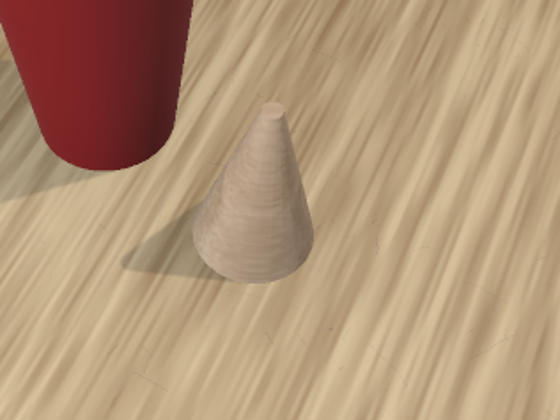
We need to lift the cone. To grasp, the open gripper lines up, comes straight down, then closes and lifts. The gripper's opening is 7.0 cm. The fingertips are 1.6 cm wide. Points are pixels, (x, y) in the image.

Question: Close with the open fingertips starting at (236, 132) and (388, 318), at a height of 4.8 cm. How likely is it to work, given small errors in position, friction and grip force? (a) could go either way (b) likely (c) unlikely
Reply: a
